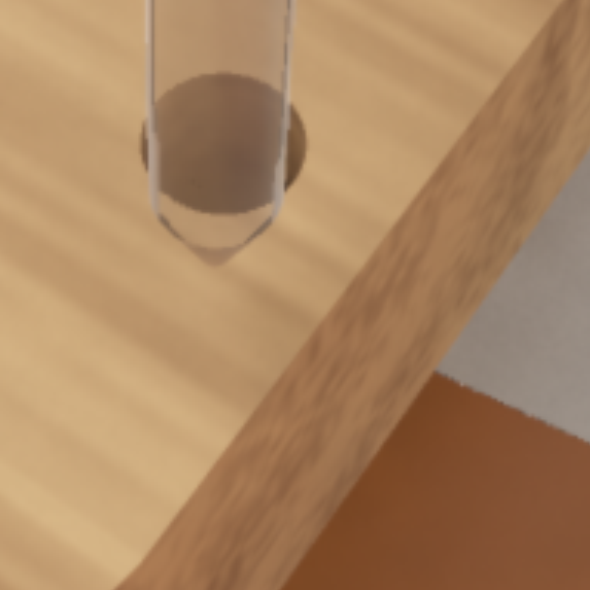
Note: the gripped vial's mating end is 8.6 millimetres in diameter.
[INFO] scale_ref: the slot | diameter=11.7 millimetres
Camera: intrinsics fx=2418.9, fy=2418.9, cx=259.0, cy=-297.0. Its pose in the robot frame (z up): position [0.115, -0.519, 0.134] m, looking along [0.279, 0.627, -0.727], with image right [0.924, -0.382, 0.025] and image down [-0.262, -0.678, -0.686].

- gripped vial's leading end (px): (215, 252)
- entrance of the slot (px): (223, 142)
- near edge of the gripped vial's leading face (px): (214, 266)
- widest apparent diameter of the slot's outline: 167 px
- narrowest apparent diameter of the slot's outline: 141 px
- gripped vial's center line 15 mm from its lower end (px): (217, 124)
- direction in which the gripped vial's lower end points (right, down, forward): [-0.02, 0.69, 0.73]
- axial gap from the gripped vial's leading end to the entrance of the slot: 5 mm
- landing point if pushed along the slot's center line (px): (214, 287)
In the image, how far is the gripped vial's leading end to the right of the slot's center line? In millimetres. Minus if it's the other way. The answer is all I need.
0
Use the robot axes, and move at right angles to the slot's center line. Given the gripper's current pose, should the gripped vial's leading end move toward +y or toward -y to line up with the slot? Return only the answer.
+y
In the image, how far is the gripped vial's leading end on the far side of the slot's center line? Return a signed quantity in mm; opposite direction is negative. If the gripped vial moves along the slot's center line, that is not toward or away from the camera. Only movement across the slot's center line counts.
-11
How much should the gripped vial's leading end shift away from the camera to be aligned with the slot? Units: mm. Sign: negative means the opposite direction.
11
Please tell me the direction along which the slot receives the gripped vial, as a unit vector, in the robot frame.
[0.00, 0.00, -1.00]
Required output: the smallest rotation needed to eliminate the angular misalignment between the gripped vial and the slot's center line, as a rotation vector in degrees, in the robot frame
[0, 0, 0]
